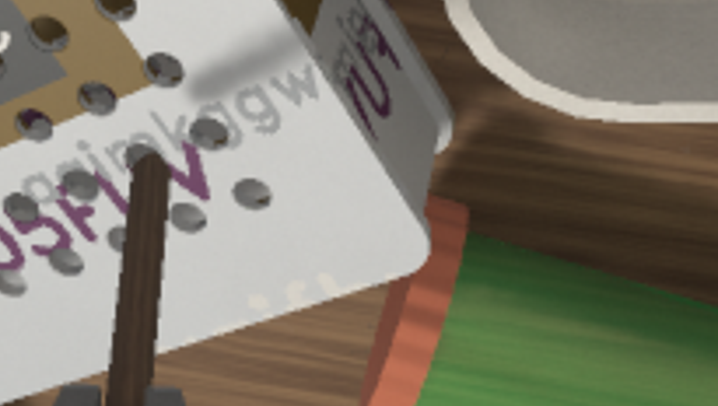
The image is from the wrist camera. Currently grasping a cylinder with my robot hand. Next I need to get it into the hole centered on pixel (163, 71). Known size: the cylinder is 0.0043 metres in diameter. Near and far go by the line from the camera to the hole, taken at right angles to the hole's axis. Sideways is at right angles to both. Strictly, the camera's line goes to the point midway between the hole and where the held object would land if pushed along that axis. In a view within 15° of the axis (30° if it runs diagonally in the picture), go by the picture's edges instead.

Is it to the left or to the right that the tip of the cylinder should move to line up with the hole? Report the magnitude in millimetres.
3 mm left
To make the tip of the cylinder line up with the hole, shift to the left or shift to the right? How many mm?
3 mm left
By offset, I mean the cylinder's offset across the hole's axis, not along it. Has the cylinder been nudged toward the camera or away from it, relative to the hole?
Away from it
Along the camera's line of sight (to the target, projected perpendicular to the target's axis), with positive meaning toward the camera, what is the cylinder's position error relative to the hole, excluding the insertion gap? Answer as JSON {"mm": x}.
{"mm": -6}
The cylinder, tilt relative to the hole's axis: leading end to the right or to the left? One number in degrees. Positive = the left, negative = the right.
10
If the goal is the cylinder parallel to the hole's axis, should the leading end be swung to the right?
Yes
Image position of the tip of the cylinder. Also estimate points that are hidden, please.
[153, 156]
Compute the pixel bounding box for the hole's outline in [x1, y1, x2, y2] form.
[143, 53, 183, 88]
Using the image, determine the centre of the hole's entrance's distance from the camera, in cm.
18.1 cm
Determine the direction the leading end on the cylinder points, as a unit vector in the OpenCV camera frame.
[0.00, -0.73, 0.69]
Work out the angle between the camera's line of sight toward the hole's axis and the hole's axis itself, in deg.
38
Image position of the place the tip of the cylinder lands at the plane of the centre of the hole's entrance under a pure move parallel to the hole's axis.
[169, 115]
